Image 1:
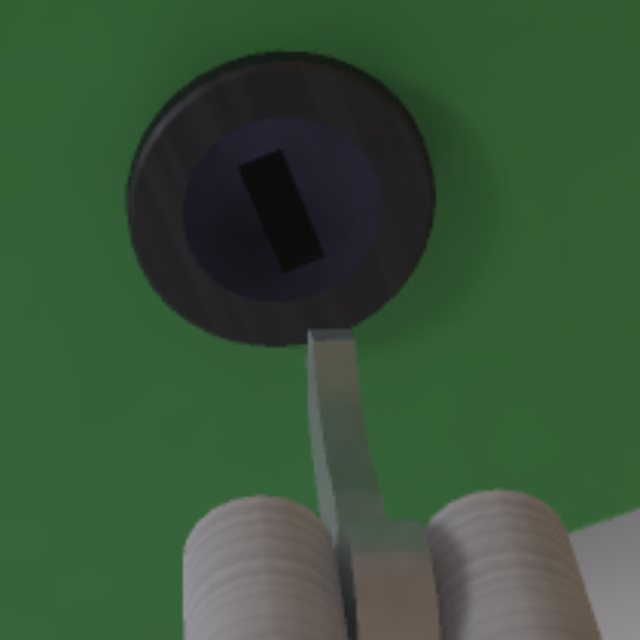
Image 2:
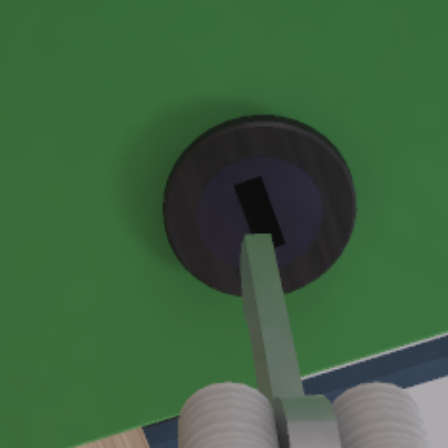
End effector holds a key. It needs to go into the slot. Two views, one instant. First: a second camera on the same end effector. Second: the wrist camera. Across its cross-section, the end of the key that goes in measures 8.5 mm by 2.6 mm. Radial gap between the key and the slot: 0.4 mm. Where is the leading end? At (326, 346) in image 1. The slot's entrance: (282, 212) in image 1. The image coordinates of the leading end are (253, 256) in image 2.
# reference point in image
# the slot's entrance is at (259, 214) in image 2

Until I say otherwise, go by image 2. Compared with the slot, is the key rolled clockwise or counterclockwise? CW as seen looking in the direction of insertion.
clockwise

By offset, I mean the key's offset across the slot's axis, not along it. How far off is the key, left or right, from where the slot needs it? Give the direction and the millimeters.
1.2 mm left

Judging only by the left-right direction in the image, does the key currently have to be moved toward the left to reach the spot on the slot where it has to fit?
No

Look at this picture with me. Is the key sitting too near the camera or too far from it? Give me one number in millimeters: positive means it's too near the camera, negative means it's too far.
+2.9 mm

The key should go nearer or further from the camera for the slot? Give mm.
Further, 2.9 mm.

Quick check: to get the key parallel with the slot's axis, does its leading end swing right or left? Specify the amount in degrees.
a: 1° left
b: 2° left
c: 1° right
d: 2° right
d

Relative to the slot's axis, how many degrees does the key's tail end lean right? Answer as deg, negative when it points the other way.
2

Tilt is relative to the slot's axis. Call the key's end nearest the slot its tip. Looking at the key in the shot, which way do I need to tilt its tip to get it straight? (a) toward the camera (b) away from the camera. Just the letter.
b

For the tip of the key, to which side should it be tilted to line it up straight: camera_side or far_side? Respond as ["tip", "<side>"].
["tip", "far_side"]

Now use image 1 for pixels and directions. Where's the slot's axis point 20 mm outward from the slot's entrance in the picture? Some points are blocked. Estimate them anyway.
(308, 340)

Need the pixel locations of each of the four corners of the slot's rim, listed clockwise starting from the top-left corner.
(237, 166), (281, 148), (325, 256), (283, 273)

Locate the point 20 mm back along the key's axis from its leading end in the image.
(348, 496)

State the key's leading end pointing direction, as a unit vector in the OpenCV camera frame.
[0.02, -0.51, 0.86]

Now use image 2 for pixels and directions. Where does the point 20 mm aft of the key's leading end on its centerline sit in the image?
(272, 363)

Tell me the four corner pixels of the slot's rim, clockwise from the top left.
(233, 185), (260, 175), (285, 243), (258, 252)

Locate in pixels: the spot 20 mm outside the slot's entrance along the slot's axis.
(269, 299)

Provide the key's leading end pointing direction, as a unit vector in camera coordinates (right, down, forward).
[-0.02, -0.58, 0.81]

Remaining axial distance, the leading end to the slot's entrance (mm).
15.8 mm

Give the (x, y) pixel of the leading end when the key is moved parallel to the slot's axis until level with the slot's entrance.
(246, 193)

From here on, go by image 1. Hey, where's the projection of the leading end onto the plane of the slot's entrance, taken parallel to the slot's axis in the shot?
(304, 245)
